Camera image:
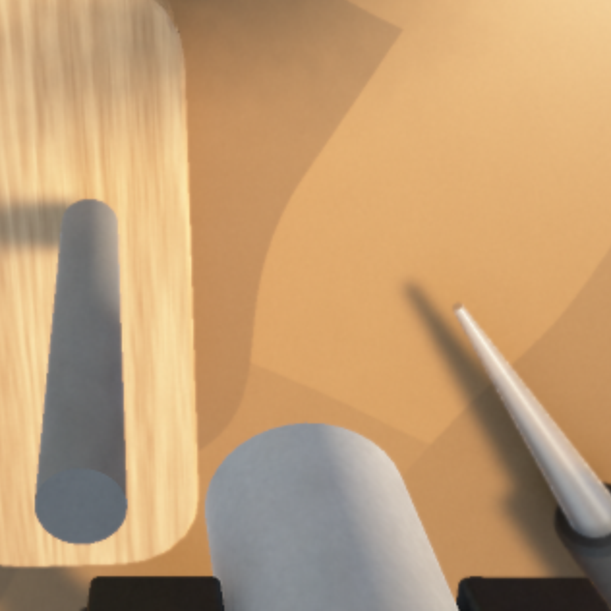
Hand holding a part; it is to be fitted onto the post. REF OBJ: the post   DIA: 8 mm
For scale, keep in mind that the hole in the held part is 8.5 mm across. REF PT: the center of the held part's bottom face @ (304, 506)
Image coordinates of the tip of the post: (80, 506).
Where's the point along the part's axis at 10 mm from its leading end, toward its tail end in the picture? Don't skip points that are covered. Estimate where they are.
(331, 606)
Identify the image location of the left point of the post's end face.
(34, 511)
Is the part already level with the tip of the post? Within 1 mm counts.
yes
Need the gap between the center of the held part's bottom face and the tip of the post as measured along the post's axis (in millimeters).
0.4 mm
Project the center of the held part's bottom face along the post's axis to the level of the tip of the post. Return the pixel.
(303, 503)
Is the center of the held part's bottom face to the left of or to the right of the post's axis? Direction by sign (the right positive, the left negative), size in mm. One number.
18.9
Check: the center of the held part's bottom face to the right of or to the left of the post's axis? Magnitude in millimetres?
right, 18.9 mm
